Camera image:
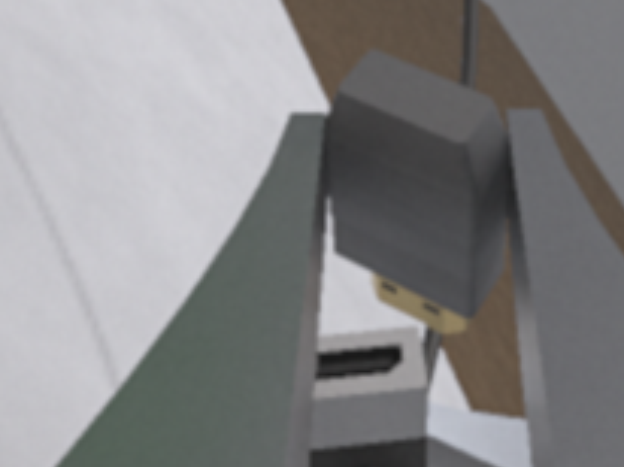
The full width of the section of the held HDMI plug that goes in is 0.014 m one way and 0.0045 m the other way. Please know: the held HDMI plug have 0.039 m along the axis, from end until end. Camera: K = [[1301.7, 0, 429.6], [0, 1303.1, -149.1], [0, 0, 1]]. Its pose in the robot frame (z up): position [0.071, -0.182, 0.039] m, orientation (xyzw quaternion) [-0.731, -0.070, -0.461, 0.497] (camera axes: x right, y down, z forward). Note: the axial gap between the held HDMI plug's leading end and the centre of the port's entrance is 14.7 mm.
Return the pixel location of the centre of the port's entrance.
(351, 362)
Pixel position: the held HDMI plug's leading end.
(419, 304)
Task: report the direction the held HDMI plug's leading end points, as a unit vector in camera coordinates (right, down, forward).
[0.01, 0.81, 0.59]
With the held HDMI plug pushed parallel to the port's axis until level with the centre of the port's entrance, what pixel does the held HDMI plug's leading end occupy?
(418, 383)
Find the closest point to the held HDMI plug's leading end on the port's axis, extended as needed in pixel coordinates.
(348, 285)
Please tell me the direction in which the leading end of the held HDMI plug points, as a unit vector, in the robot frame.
[0.81, 0.06, -0.58]
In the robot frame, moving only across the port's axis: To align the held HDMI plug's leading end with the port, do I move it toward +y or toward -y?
+y
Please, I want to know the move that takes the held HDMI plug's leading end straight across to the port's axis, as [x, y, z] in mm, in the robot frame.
[-4.4, 6.3, -6.0]
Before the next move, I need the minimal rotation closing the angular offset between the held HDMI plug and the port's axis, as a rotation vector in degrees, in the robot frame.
[-4, 3, -5]
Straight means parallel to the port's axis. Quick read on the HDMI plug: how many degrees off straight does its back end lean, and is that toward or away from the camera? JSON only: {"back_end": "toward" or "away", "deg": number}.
{"back_end": "toward", "deg": 7.4}
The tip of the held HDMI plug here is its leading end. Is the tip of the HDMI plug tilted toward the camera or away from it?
away
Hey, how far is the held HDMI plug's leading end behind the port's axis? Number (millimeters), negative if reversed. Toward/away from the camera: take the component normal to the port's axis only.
-3.6
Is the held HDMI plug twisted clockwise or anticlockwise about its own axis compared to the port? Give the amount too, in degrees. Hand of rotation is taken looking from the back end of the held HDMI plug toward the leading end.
37.5° clockwise
